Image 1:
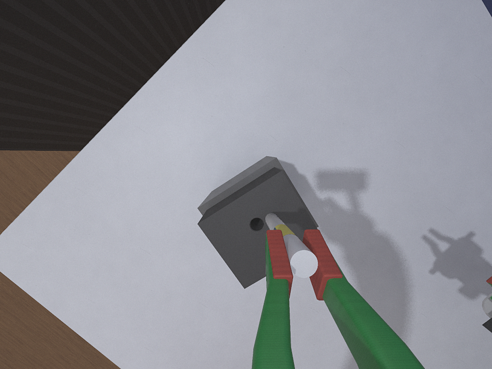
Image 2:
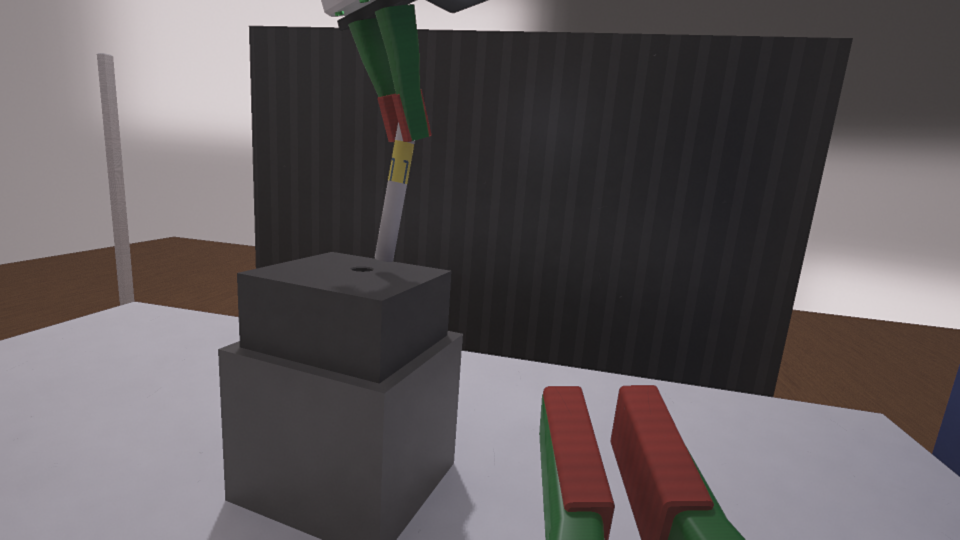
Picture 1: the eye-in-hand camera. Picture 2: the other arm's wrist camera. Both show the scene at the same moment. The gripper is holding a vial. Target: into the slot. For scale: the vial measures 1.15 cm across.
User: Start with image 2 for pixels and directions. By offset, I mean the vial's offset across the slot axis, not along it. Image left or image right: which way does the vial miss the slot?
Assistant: Image right
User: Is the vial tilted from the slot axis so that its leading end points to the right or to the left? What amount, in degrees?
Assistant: 8° left
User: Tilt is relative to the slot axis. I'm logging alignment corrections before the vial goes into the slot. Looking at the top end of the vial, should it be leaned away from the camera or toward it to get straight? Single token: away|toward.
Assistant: toward
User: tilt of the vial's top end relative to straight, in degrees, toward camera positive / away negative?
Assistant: -4°
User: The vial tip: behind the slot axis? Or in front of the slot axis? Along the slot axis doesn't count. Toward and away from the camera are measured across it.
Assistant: In front
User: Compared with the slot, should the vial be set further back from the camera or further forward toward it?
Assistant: Further back
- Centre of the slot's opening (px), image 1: (257,224)
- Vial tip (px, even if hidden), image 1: (271,219)
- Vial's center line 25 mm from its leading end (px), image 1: (275,225)
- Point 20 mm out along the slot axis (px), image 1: (258,233)
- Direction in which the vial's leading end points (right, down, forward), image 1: [-0.01, -0.01, 1.00]
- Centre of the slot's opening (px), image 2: (362,269)
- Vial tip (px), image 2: (383,260)
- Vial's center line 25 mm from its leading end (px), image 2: (390,220)
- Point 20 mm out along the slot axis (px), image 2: (362,237)
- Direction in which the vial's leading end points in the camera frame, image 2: [-0.20, 0.97, 0.12]
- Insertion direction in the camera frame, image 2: [-0.07, 0.97, 0.22]
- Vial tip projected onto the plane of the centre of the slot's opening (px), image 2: (383,272)
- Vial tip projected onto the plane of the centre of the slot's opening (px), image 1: (270,216)
